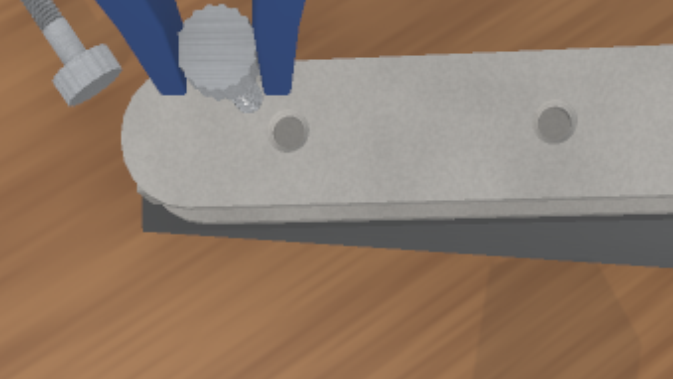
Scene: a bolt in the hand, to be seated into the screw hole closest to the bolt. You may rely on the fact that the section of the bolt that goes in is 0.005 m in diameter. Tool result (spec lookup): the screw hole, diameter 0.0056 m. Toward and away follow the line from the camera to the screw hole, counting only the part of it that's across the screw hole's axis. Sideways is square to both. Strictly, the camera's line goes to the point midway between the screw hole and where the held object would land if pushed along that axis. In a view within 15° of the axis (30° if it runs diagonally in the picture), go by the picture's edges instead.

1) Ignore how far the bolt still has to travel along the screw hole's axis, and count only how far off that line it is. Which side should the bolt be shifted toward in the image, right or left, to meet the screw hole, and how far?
Right, 3 mm

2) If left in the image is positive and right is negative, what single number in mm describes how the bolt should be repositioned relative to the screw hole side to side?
-3 mm

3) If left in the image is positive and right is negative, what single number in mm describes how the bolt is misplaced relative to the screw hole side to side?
+3 mm

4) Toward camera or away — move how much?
5 mm toward the camera.

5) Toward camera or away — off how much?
5 mm away from the camera.

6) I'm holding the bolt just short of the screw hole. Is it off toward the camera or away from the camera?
It's off away from the camera.
